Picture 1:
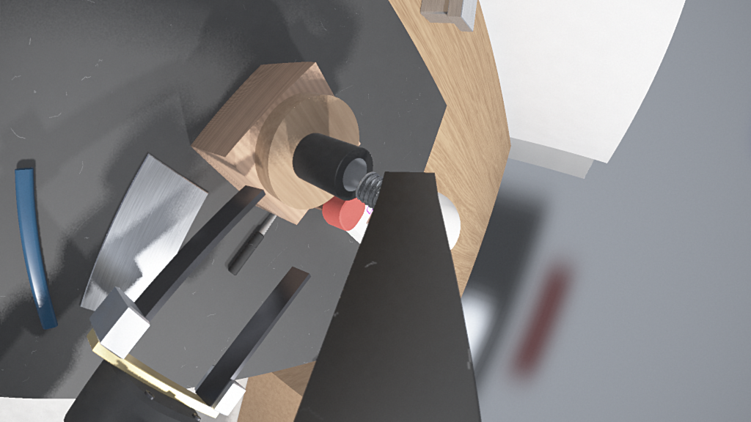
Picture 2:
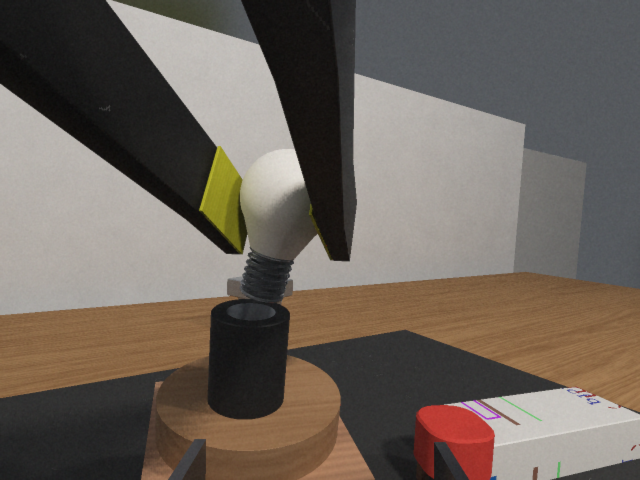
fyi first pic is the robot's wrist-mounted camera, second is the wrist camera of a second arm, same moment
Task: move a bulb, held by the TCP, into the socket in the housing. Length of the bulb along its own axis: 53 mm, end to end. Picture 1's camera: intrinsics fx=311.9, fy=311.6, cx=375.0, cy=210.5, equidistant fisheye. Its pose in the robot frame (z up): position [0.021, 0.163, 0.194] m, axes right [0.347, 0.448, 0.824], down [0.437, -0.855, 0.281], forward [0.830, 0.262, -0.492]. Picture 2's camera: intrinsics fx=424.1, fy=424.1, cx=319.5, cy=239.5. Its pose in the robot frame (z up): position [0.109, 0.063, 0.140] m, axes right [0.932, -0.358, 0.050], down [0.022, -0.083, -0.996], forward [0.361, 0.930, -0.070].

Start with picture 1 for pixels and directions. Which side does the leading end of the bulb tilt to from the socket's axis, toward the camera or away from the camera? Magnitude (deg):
toward, 7.5 deg
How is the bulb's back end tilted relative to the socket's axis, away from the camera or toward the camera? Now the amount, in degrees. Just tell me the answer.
away, 7.5 deg
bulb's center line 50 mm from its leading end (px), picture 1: (447, 240)
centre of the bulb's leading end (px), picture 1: (366, 185)
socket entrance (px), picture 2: (251, 311)
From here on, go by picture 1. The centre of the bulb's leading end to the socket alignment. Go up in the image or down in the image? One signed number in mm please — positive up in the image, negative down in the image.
2.7
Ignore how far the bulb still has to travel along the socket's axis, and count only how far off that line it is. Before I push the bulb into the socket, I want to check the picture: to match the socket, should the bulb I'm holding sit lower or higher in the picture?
higher
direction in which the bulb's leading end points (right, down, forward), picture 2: [-0.28, 0.93, 0.21]
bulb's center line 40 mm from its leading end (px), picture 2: (290, 189)
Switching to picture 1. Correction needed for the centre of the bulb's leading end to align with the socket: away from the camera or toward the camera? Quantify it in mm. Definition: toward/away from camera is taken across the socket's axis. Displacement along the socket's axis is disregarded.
toward, 2.2 mm
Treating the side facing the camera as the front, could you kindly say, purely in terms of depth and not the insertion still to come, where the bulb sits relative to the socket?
Behind it
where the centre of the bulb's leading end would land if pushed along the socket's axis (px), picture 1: (355, 180)
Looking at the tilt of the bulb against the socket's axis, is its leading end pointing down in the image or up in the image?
up
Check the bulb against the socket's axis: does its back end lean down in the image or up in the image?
down
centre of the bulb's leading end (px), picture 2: (261, 293)
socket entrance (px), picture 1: (355, 174)
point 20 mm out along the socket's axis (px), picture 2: (254, 259)
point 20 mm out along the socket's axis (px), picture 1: (385, 187)
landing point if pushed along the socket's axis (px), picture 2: (259, 312)
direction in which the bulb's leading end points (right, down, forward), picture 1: [-0.75, -0.53, 0.39]
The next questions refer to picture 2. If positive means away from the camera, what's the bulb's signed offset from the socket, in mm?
-1.1 mm
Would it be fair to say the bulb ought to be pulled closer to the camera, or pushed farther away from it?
pushed
